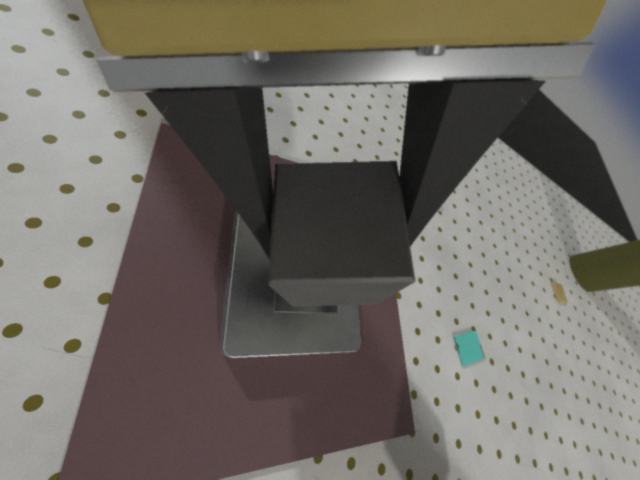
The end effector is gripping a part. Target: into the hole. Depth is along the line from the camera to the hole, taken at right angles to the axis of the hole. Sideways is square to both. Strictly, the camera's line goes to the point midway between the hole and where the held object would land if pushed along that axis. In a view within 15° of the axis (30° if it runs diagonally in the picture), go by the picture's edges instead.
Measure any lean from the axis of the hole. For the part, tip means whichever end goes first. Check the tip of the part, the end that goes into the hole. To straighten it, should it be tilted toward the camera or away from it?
Toward the camera
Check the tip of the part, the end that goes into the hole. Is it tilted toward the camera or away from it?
Away from it
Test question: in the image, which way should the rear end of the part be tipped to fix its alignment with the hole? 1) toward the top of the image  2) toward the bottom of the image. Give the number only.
2
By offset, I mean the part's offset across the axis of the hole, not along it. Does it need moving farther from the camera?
Yes.
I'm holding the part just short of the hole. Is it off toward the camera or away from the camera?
It's off toward the camera.
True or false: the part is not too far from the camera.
True
